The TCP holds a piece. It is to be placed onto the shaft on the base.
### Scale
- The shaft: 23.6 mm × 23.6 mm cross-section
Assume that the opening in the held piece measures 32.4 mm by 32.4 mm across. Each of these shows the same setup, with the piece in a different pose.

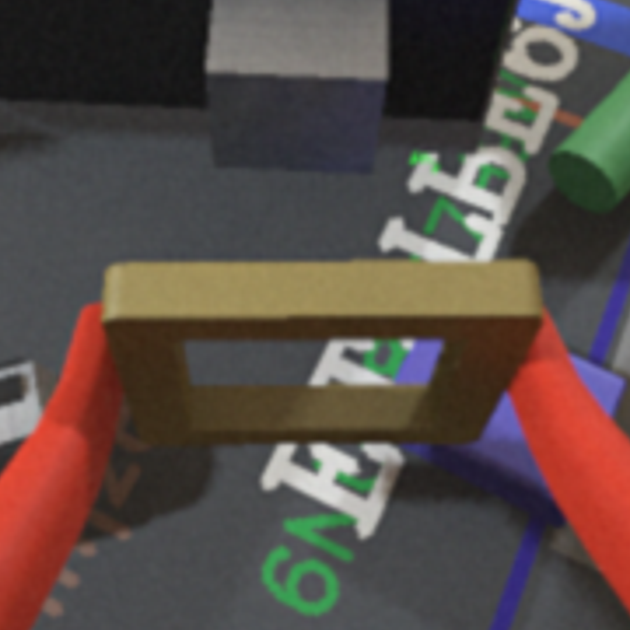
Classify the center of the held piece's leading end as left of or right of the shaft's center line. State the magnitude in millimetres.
Right, 3.8 mm
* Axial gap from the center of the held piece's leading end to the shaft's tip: 31.4 mm

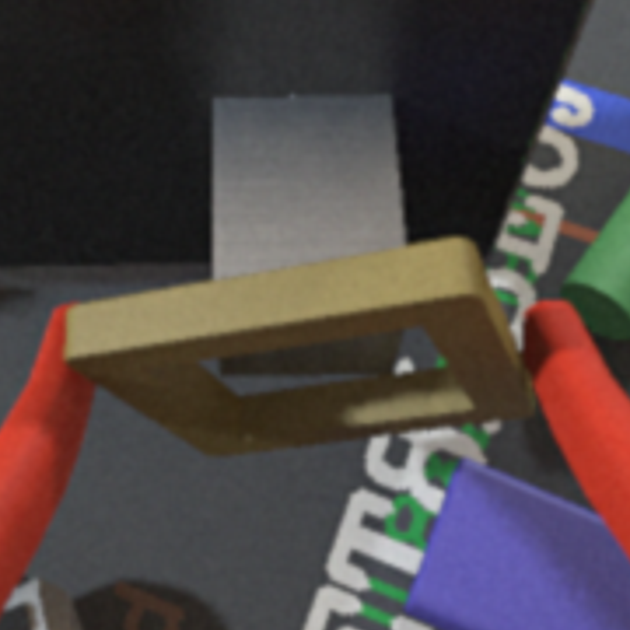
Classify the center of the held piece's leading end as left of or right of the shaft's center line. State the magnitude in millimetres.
Right, 1.0 mm
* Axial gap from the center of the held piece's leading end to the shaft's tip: 0.9 mm

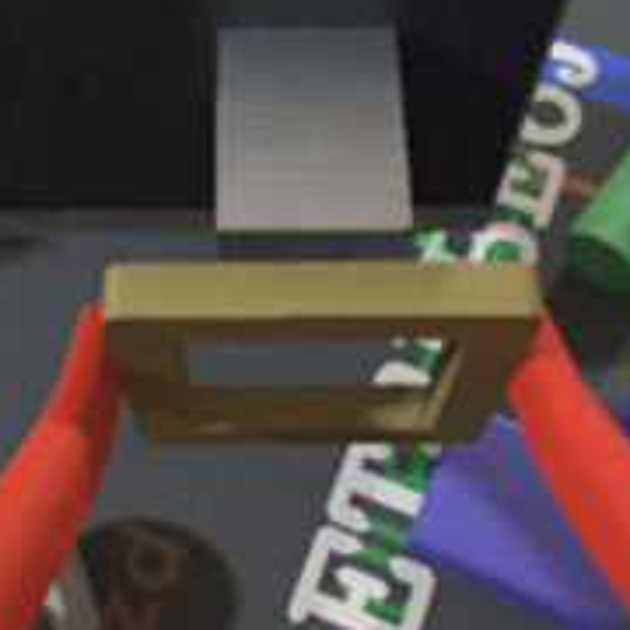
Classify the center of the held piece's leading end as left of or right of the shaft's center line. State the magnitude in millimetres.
0.0 mm
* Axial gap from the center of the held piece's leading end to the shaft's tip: 9.7 mm

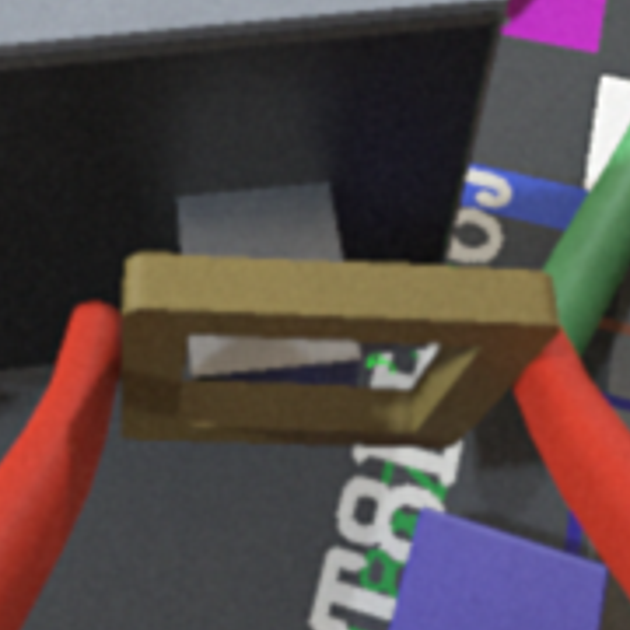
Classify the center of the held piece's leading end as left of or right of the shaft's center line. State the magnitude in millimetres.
Right, 6.0 mm
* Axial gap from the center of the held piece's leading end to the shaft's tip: 4.8 mm

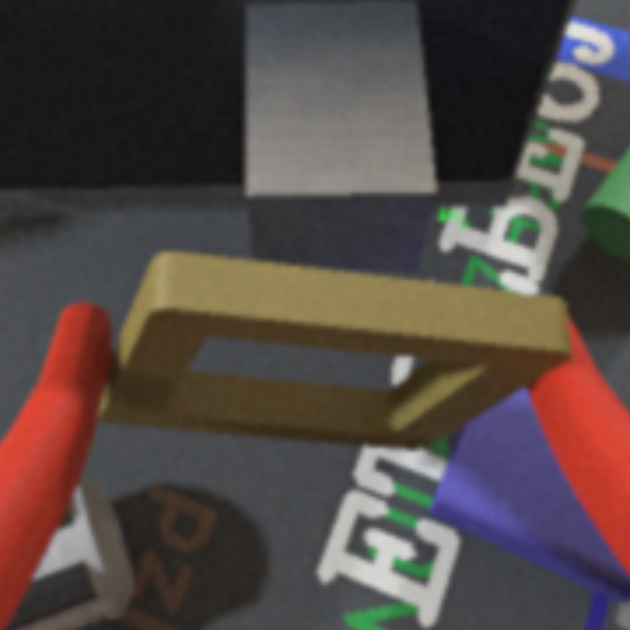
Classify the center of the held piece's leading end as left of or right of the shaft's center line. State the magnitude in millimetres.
Left, 4.1 mm
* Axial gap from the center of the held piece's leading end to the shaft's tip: 16.2 mm

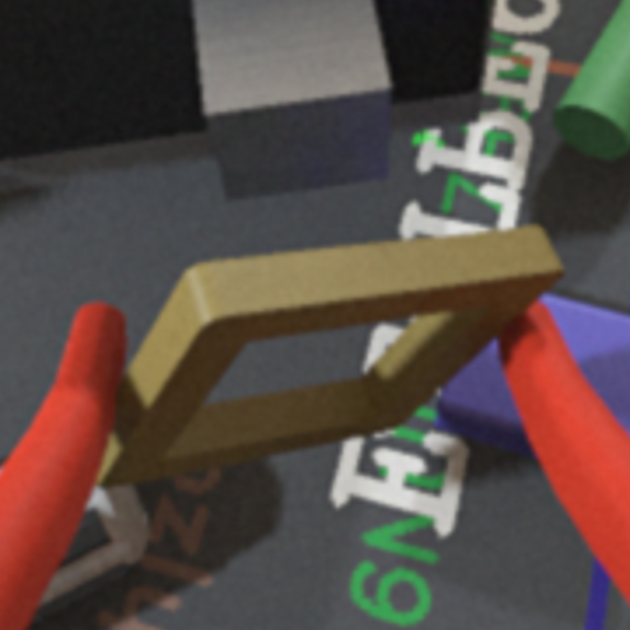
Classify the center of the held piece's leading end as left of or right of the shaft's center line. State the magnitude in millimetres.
Left, 3.5 mm
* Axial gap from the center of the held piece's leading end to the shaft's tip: 26.0 mm

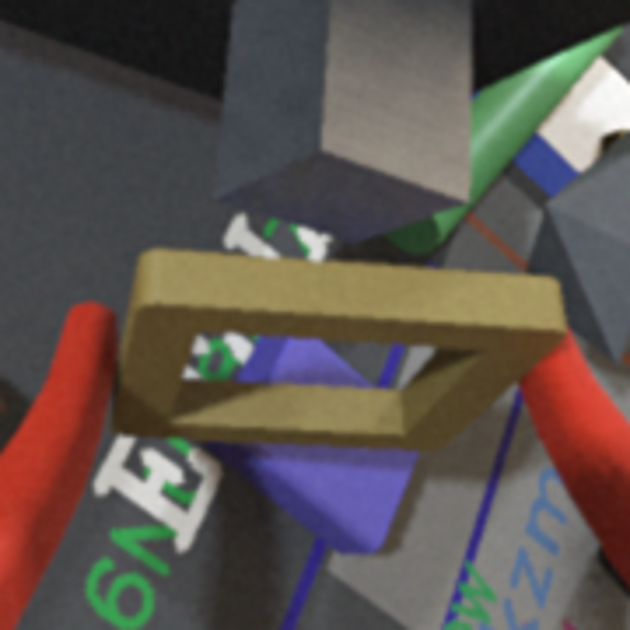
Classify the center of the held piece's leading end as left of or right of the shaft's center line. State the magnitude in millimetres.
Left, 2.3 mm
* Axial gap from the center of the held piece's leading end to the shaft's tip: 18.1 mm

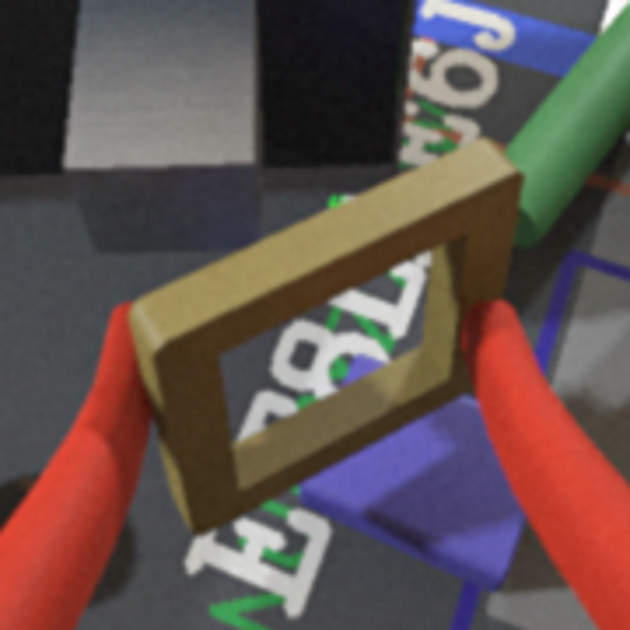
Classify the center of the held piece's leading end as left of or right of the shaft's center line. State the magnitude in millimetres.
Right, 19.5 mm
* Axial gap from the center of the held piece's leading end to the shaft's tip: 16.4 mm
